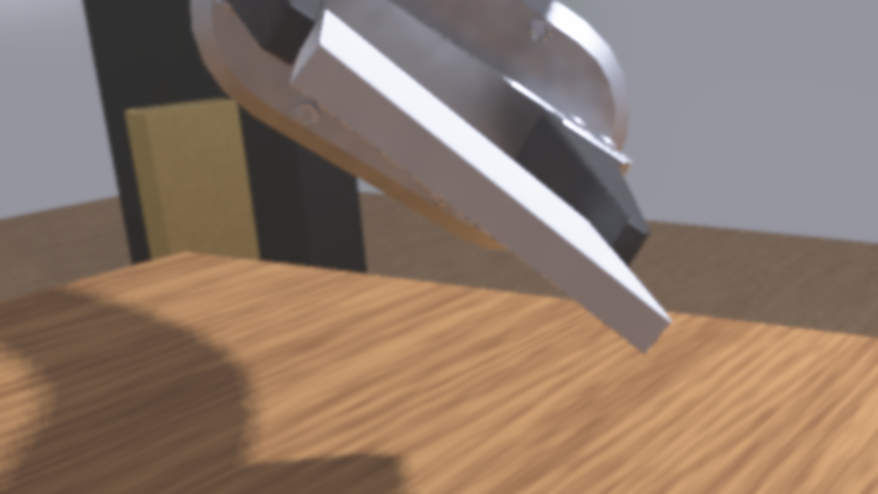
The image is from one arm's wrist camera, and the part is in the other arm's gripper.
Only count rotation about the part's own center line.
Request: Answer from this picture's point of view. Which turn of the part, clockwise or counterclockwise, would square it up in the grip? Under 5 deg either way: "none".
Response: counterclockwise

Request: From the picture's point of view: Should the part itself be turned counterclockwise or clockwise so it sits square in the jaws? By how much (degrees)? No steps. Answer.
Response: counterclockwise, 7 deg
